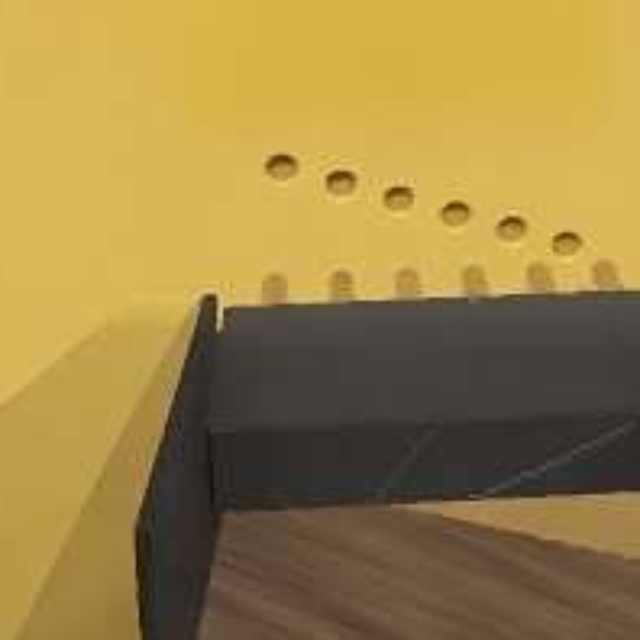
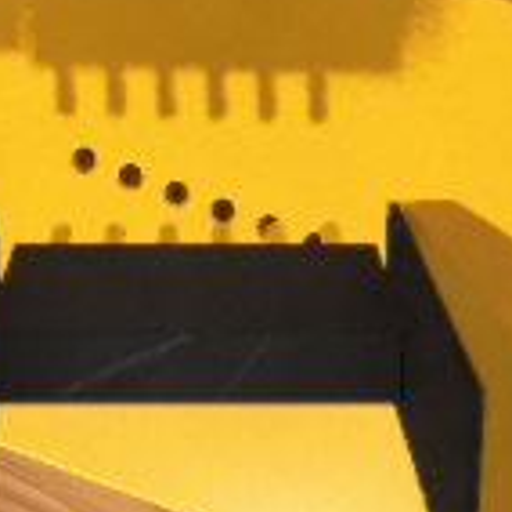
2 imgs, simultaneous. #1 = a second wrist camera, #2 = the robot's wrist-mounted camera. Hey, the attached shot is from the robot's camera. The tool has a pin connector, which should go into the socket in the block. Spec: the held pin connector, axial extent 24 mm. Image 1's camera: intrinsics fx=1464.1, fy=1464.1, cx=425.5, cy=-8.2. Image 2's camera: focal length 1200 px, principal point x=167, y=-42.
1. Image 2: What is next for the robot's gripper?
Swing the pin connector's tail end 2 deg left and 7 deg towards the camera, pivoting on its leading end. Roll it 20 deg clockwise, as seen from its tail end. Then push it straight in.
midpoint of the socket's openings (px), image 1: x=427, y=209
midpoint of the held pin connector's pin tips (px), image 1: x=440, y=278
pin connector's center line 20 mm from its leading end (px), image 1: x=461, y=422
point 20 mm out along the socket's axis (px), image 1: x=452, y=355
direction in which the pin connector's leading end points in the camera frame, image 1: [-0.06, -0.27, 0.96]
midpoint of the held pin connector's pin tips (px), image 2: x=195, y=232
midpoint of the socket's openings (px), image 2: x=199, y=201
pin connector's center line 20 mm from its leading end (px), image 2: x=193, y=340
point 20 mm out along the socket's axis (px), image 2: x=192, y=268
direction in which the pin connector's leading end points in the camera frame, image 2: [0.03, -0.20, 0.98]
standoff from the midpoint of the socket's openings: 10.2 mm
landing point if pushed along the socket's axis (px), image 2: x=198, y=201
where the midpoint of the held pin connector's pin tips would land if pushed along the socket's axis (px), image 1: x=428, y=209
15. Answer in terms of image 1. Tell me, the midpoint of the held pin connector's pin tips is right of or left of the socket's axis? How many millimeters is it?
0.0 mm
